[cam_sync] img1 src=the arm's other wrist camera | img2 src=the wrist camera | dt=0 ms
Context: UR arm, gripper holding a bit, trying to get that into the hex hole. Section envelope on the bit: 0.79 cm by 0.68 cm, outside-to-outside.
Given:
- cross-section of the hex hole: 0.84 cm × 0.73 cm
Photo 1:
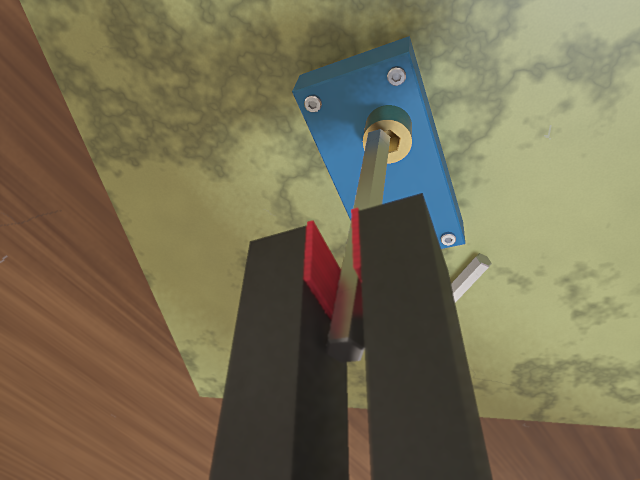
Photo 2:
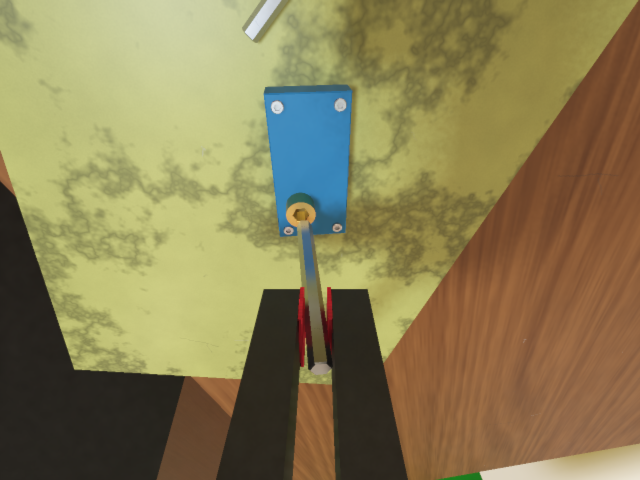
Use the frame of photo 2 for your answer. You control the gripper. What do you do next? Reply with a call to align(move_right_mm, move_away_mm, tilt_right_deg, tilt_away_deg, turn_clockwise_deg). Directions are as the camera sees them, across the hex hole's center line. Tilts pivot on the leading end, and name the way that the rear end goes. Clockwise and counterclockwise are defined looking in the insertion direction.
align(-1.4, -3.9, -1, 0, -1)
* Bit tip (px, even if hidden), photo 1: (378,139)
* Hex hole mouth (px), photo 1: (387,142)
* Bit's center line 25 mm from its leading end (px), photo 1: (370,185)
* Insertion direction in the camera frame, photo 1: [0.14, -0.64, 0.76]
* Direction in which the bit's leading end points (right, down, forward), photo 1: [0.16, -0.64, 0.75]
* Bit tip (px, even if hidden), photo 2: (304,225)
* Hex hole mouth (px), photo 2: (300,215)
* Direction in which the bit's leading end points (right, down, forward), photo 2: [-0.11, -0.60, 0.79]
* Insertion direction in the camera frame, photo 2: [-0.09, -0.60, 0.79]
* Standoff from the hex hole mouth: 4.1 mm
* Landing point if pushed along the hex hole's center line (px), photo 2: (304,221)
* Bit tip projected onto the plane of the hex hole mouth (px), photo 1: (378,133)

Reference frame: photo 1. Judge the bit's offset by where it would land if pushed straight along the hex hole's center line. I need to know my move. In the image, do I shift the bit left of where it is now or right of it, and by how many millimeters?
Right of it, 2.9 mm

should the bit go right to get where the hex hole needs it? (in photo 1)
yes
